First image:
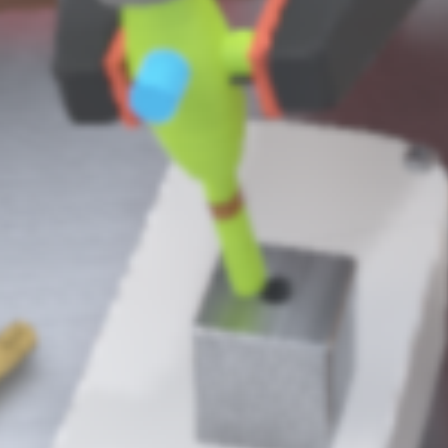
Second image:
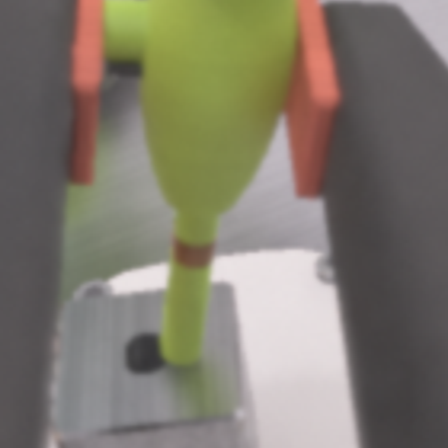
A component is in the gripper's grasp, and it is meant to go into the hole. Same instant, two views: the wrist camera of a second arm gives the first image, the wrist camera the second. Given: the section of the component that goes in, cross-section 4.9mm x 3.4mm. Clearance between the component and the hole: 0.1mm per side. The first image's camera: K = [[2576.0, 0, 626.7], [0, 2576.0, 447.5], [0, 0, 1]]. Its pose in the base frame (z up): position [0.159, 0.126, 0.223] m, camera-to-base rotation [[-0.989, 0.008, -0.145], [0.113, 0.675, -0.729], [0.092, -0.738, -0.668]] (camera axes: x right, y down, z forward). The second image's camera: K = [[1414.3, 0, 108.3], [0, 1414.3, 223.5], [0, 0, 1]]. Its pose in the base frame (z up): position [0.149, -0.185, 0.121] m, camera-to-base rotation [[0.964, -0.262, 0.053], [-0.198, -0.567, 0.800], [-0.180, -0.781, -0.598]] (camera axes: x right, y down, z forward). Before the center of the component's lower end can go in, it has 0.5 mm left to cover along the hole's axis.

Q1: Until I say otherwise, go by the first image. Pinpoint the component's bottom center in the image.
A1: (250, 282)
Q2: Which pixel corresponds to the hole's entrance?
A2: (276, 290)
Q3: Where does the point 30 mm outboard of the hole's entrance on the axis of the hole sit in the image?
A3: (277, 63)
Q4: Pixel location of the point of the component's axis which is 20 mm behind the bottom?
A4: (204, 132)
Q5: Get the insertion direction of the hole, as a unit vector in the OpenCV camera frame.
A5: [-0.09, 0.74, 0.67]
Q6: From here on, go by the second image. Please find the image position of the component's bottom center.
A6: (180, 345)
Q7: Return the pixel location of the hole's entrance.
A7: (146, 353)
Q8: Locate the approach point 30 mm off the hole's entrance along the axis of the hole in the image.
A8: (76, 43)
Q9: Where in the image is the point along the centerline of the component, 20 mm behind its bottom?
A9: (205, 145)
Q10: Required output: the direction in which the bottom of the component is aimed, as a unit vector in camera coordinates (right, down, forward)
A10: [-0.06, 0.79, 0.61]
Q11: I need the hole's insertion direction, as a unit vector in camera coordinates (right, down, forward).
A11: [0.18, 0.78, 0.60]
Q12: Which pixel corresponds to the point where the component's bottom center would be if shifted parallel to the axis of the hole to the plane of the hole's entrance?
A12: (181, 350)
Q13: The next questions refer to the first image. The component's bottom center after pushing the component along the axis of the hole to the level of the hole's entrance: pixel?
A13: (250, 286)
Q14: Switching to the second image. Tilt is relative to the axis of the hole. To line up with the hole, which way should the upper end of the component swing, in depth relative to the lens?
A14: Away from the lens
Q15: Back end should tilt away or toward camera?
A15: away
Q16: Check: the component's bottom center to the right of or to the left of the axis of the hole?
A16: right
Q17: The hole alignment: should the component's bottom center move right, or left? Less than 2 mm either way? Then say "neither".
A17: left
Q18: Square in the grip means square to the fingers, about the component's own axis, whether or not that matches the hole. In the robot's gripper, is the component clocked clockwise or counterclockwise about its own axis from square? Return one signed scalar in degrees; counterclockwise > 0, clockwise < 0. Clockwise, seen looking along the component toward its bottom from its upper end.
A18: 0.0
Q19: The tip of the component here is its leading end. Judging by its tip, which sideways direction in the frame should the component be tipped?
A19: Right
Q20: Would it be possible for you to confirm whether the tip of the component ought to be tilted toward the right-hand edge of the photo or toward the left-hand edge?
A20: It ought to be tilted toward the right-hand edge.
